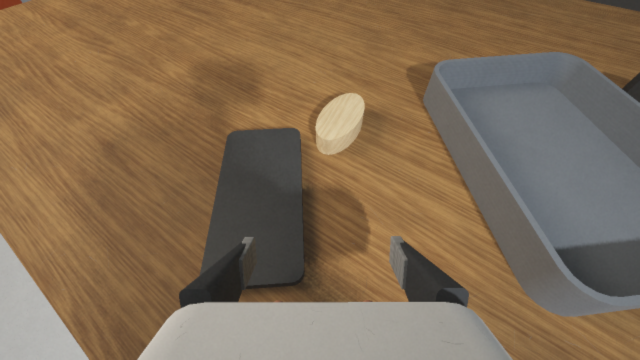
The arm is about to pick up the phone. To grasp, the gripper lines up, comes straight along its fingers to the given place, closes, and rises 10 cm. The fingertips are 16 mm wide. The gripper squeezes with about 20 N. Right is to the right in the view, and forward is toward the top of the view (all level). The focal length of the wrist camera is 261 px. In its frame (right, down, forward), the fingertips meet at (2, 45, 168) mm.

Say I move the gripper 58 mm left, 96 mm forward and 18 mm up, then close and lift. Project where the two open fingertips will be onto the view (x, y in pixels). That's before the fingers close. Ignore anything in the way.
(196, 126) and (303, 125)

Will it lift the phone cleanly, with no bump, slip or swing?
No.

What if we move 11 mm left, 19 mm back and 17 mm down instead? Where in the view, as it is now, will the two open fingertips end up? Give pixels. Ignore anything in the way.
(240, 287) and (372, 287)

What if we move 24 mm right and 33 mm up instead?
(288, 227) and (448, 227)

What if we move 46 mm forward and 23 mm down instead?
(270, 205) and (375, 204)
